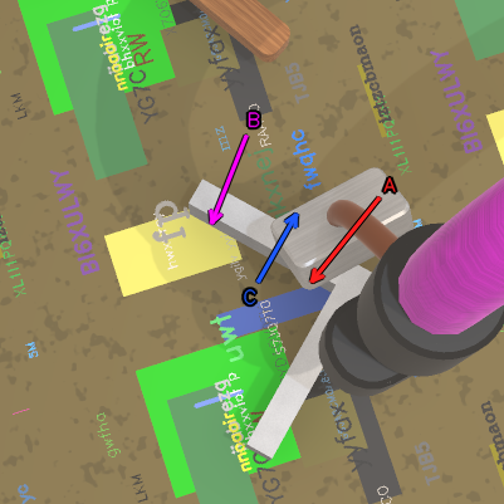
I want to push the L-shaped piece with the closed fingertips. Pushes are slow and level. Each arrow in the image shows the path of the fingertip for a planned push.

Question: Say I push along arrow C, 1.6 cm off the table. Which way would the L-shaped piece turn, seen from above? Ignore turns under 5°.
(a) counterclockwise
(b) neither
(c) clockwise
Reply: c
